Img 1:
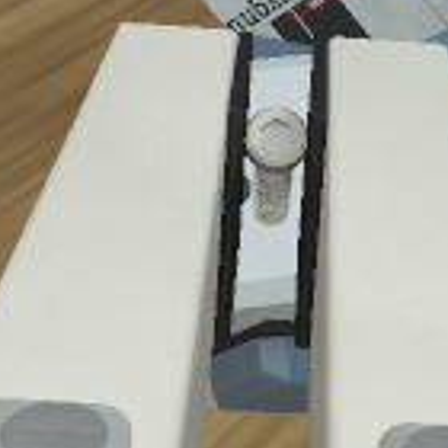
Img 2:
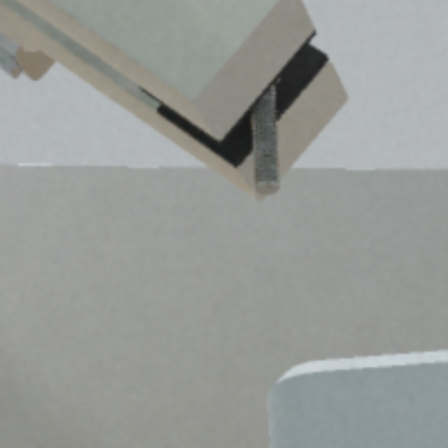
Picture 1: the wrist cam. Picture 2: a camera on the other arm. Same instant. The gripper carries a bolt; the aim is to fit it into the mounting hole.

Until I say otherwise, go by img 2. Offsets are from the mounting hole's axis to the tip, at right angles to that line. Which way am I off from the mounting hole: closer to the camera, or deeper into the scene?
Closer to the camera.

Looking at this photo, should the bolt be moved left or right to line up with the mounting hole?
It should be moved right.

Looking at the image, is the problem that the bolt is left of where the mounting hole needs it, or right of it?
It's left of it.

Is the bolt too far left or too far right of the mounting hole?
left
